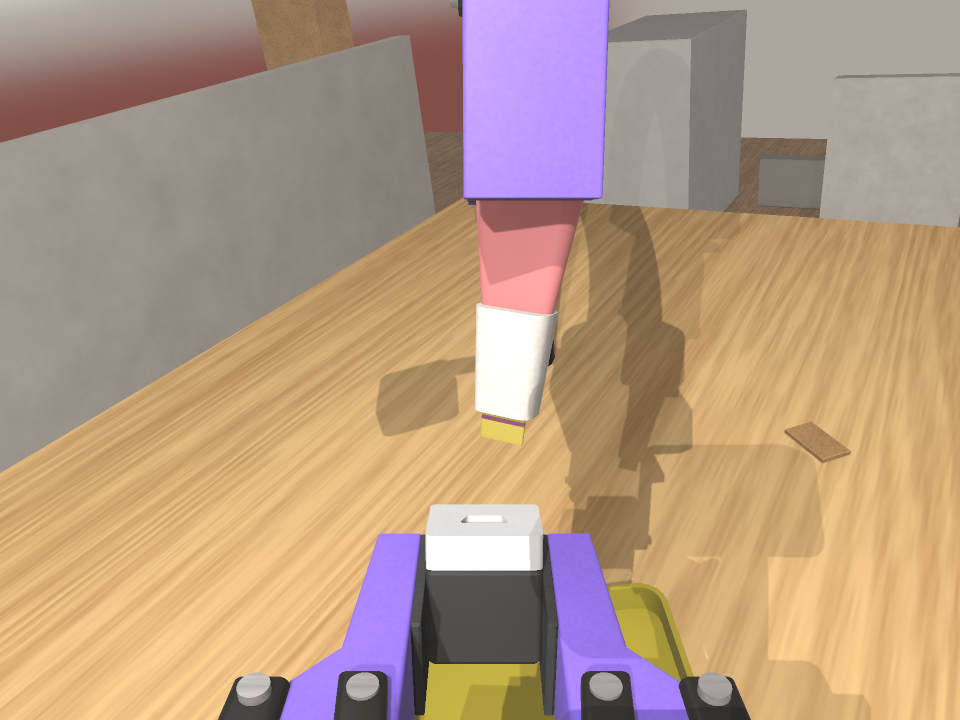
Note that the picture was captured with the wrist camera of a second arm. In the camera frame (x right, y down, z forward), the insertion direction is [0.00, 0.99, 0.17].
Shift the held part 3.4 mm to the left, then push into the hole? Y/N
No. Tilt the held part's rear end 5° to the left and 4° further from the camera, pivoting on its tip. Roll it 23° anticlockwise, as seen from its rear end. Then make that move, and guide it straight in.
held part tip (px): [503, 438]
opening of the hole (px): [484, 519]
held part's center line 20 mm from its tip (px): [515, 327]
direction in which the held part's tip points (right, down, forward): [-0.09, 0.97, 0.24]

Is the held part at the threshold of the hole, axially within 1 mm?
no
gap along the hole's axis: 14.8 mm
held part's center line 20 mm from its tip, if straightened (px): [504, 325]
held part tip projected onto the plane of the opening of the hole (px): [503, 518]
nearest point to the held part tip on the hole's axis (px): [484, 439]
